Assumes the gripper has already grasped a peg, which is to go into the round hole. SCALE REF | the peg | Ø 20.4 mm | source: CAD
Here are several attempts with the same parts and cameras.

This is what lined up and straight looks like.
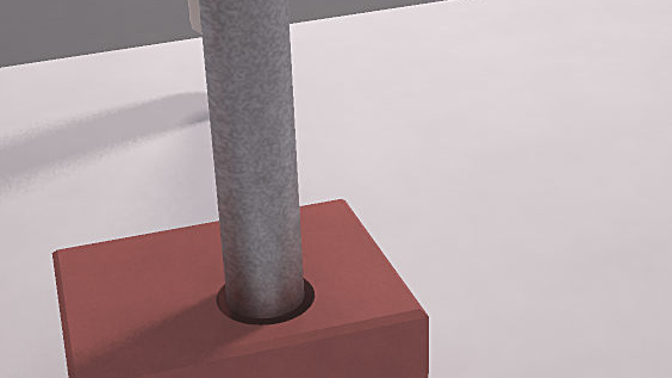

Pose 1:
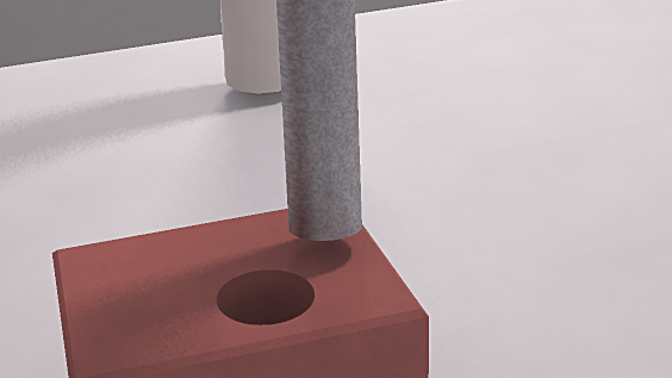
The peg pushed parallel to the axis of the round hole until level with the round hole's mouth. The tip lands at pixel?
(326, 248)

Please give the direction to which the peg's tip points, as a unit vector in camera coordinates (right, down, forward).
[0.06, 0.96, 0.29]

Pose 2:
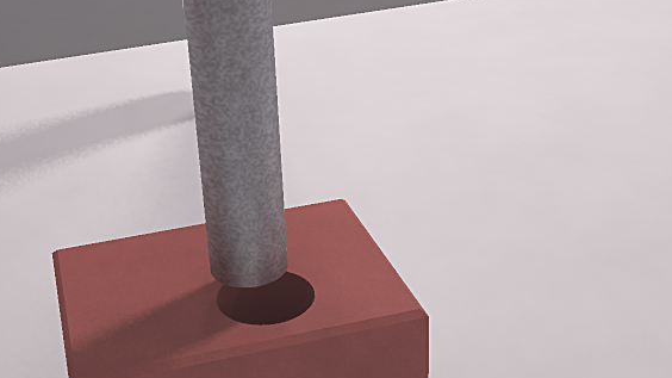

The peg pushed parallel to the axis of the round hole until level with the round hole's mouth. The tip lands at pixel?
(250, 289)

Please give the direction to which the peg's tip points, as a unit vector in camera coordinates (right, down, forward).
[0.07, 0.90, 0.42]

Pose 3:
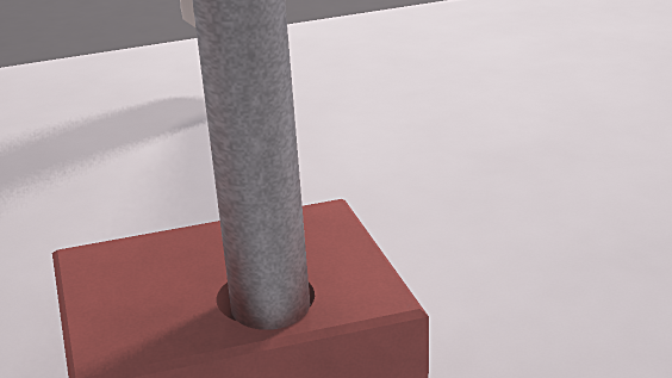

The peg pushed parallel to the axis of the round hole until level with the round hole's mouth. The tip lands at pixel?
(270, 307)

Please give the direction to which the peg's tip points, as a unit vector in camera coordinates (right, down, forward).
[0.09, 0.89, 0.45]

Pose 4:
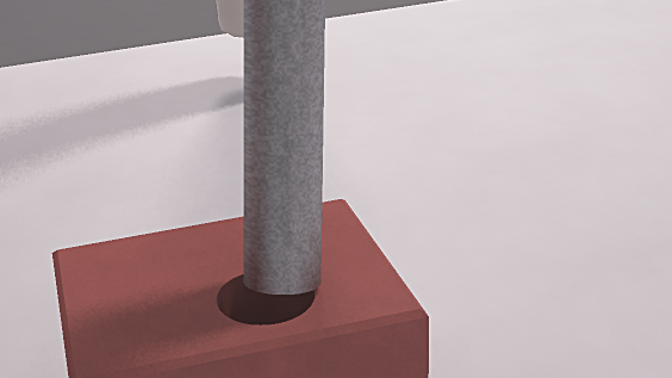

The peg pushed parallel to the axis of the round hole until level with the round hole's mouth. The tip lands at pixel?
(282, 290)

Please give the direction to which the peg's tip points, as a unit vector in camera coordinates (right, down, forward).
[0.00, 0.98, 0.20]

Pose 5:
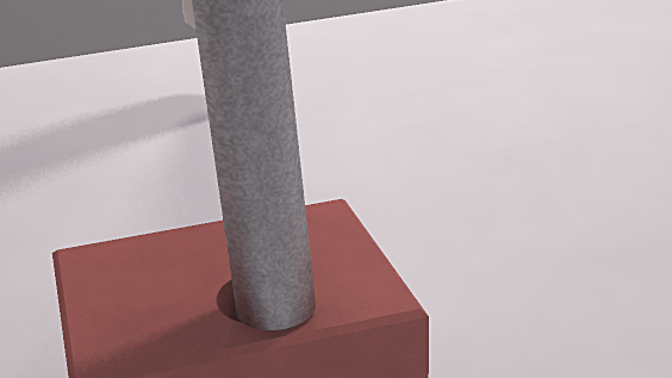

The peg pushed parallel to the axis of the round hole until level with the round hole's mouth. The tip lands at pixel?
(276, 310)

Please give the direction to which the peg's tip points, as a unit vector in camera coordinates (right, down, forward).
[0.11, 0.91, 0.39]
